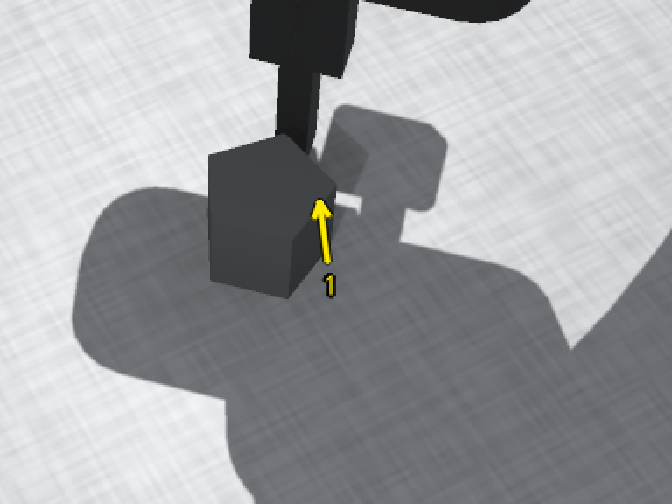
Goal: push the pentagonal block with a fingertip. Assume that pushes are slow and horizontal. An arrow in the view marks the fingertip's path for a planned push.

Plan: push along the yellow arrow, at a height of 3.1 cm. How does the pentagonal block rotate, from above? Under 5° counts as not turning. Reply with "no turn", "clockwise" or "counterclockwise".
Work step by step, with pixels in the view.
The push goes from (327, 261) to (319, 201).
In the view, it goes mostly up.
The center of mass is at (264, 217). Projected to the push's height, it's at (266, 197).
The push's line passes right of the center of mass.
Pushing up, right of the center of mass, turns it counterclockwise.
Answer: counterclockwise
